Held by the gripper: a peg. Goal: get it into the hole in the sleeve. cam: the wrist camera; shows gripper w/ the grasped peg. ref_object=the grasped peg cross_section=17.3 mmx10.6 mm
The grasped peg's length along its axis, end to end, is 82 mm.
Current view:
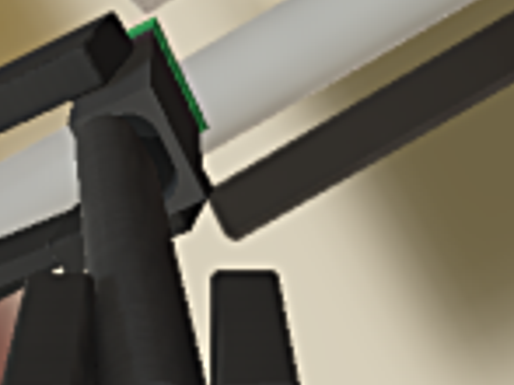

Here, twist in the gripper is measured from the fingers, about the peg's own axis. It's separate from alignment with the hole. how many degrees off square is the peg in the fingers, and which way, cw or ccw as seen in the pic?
26° ccw
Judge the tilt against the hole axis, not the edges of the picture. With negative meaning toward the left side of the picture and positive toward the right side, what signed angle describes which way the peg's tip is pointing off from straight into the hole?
-6°
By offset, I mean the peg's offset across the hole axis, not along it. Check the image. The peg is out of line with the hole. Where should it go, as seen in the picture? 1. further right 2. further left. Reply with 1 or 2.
1
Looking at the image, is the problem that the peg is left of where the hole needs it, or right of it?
It's left of it.
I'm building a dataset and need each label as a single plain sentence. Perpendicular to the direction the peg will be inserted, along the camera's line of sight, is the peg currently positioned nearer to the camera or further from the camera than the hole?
It is positioned nearer to the camera.
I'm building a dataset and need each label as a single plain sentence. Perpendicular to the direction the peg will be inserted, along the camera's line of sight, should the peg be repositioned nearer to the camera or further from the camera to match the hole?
It should be repositioned further from the camera.
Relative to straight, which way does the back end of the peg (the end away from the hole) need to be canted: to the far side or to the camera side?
Camera side
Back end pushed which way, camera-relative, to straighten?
Toward the camera.
